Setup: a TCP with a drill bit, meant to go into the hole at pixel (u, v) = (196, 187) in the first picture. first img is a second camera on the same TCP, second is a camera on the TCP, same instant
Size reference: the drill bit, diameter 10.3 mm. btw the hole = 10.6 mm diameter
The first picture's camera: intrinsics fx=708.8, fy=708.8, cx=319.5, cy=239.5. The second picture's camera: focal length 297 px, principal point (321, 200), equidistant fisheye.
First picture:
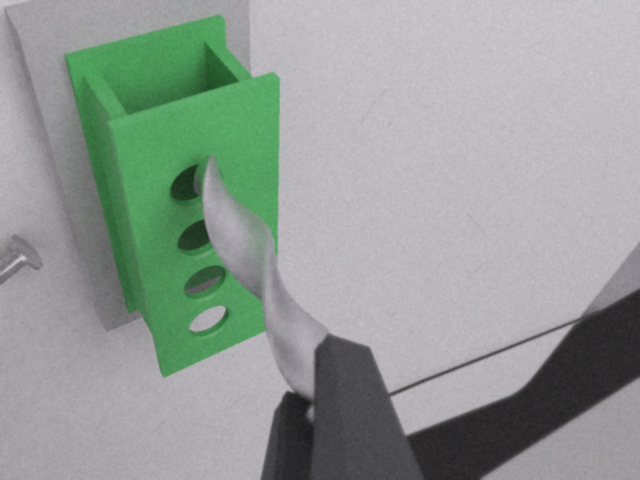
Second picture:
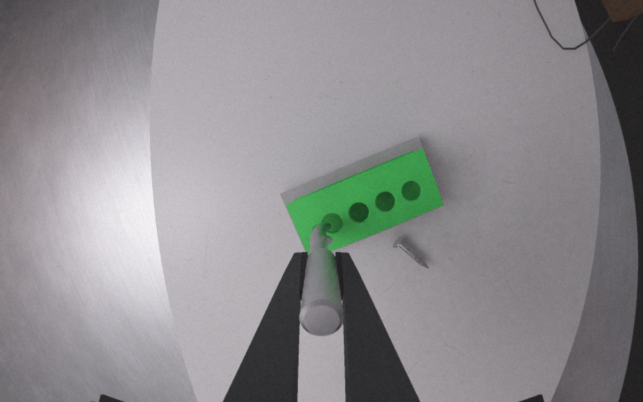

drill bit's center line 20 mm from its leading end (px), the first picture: (249, 251)
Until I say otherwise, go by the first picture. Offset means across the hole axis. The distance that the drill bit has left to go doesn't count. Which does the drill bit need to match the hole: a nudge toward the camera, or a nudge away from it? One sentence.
It needs a nudge away from the camera.
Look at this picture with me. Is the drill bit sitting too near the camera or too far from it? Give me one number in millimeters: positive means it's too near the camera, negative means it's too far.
+5 mm
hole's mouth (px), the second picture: (332, 223)
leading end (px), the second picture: (321, 227)
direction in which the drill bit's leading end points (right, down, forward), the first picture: [-0.47, -0.71, 0.53]
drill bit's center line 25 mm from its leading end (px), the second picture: (321, 240)
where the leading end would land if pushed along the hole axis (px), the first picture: (197, 163)
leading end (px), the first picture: (205, 175)
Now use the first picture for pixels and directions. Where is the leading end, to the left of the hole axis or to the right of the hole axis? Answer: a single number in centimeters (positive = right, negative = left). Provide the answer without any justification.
0.3
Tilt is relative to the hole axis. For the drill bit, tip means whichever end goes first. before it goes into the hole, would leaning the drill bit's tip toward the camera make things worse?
yes
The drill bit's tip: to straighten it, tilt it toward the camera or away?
Away, by 2°.
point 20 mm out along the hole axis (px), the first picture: (243, 253)
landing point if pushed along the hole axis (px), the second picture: (322, 226)
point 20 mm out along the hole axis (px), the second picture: (330, 231)
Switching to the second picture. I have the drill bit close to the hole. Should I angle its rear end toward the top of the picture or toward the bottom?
Top
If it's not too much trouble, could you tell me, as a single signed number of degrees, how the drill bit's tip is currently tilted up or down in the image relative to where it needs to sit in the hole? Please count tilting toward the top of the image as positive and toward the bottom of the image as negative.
+2°
